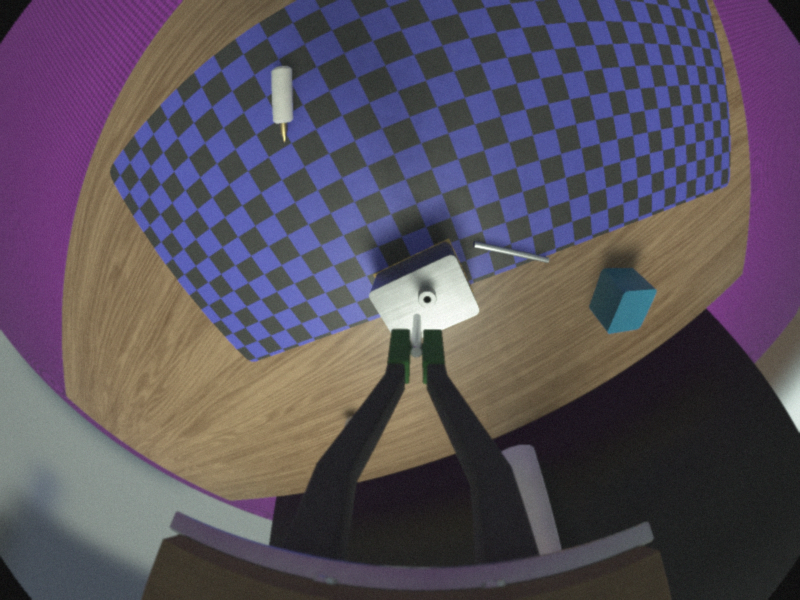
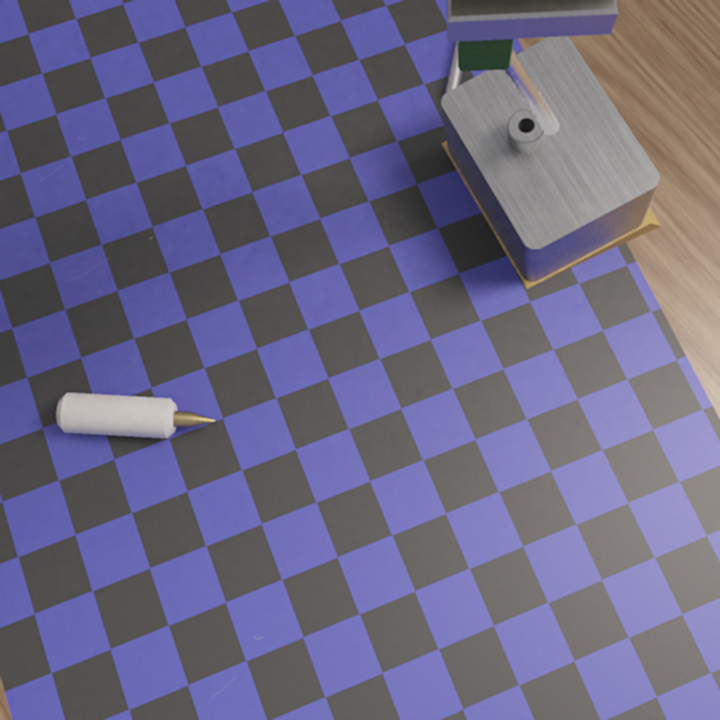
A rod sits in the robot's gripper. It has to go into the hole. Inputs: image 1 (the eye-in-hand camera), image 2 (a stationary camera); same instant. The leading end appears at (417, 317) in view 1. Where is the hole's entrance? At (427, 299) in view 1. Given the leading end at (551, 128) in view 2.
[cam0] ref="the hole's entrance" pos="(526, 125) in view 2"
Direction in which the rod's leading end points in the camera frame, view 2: [0.45, 0.19, 0.87]
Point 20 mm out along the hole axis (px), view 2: (527, 95)
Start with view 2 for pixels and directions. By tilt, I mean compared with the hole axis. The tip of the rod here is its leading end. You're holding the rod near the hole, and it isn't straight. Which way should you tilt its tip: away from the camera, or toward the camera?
toward
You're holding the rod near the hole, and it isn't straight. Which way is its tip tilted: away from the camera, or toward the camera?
away
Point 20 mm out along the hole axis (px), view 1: (428, 314)
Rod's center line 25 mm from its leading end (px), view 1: (416, 326)
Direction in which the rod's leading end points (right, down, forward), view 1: [0.06, -0.15, 0.99]
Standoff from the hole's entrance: 10.3 mm
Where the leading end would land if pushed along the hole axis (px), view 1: (417, 309)
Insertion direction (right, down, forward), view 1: [0.06, -0.44, 0.90]
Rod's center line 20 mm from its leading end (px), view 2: (533, 99)
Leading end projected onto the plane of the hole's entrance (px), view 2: (550, 142)
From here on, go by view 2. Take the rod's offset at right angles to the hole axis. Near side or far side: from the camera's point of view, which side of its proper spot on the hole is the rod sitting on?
Near side
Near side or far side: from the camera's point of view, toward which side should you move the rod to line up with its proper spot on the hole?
Far side
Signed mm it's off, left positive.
-8.1 mm
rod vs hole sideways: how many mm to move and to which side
8.1 mm, left
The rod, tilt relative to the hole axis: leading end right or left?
Right
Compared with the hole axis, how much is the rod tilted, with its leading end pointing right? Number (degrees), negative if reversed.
17
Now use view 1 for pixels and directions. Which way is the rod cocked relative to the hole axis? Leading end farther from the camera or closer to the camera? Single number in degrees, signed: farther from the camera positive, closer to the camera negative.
18
